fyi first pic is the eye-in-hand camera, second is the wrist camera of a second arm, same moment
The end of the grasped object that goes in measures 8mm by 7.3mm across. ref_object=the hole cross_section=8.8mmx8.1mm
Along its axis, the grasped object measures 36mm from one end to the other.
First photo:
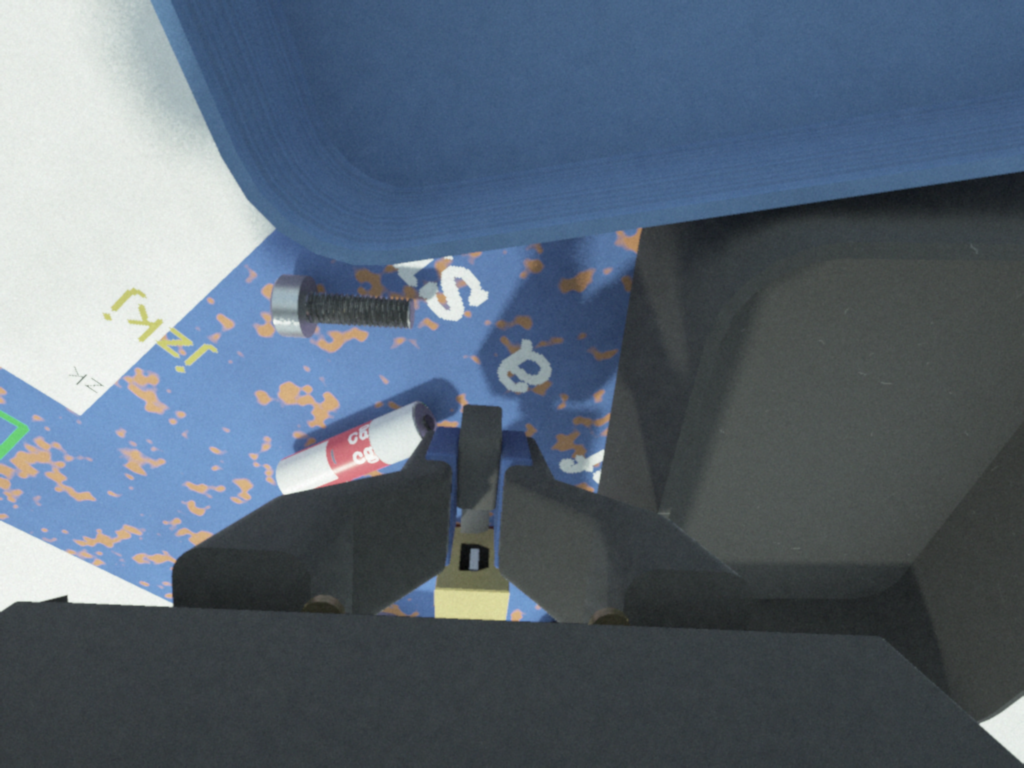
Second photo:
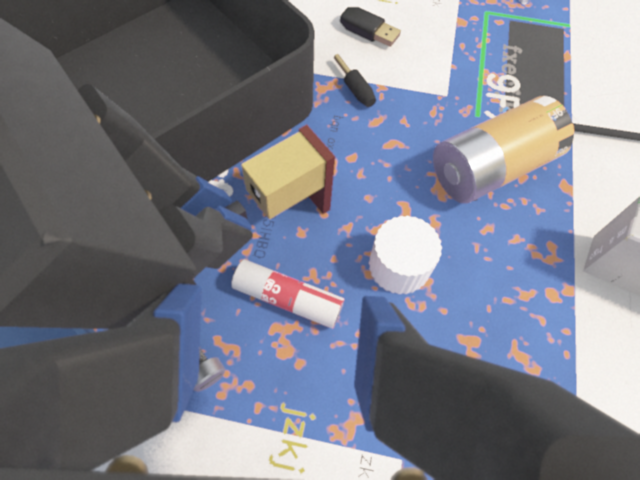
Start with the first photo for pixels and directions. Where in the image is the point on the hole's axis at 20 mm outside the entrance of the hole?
[477, 508]

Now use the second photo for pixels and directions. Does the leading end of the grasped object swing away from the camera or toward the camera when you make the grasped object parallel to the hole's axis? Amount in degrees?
0°

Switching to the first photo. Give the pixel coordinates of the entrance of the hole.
[474, 557]

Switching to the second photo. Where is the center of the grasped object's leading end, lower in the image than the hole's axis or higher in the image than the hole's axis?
lower

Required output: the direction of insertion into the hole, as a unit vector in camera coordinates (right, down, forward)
[0.81, -0.52, 0.26]

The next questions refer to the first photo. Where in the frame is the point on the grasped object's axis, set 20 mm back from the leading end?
[478, 470]

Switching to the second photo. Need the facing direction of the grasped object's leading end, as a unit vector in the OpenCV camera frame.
[0.81, -0.52, 0.26]

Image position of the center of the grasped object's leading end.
[242, 208]

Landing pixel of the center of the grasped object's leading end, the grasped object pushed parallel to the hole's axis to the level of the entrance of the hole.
[257, 200]

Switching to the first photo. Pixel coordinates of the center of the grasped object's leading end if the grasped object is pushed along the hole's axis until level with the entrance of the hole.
[473, 539]

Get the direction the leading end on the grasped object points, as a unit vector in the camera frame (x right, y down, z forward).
[-0.09, 0.81, 0.58]

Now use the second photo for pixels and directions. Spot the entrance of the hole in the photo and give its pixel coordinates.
[255, 192]

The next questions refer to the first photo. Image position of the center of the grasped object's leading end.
[475, 522]

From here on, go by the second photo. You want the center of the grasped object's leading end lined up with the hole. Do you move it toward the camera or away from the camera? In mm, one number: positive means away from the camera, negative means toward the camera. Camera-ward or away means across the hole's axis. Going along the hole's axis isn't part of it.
-4.8

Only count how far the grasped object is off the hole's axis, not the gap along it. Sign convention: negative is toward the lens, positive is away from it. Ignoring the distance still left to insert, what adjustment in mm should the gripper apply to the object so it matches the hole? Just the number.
-4.8
